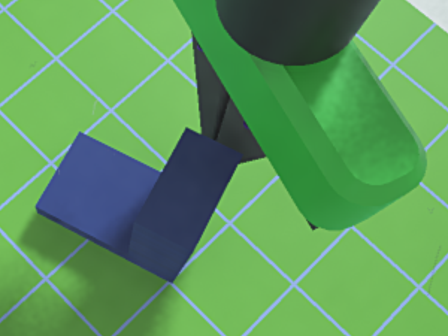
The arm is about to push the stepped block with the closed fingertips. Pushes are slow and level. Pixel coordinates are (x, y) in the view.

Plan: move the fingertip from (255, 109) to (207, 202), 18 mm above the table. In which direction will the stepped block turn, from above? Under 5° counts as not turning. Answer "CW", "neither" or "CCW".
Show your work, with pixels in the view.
In the view, it goes mostly down.
The center of mass is at (157, 208). Projected to the push's height, it's at (155, 213).
The push's line passes right of the center of mass.
Pushing down, right of the center of mass, turns it clockwise.
Answer: CW
